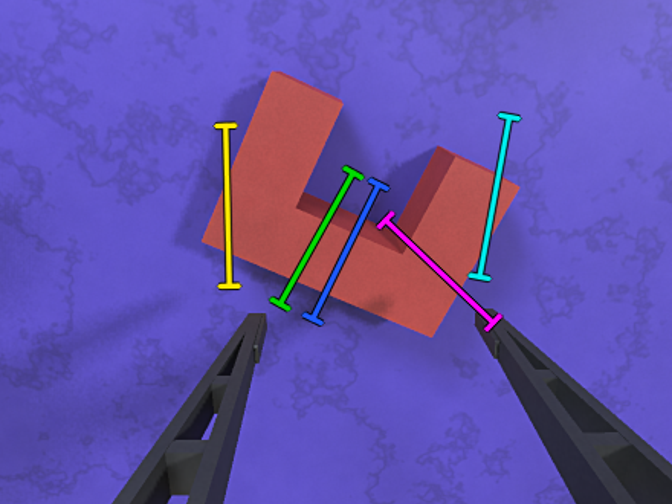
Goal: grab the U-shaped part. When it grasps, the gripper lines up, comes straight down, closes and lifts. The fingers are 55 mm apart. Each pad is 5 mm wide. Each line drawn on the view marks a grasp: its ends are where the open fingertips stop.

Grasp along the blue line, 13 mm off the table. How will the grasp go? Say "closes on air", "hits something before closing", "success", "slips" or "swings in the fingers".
success
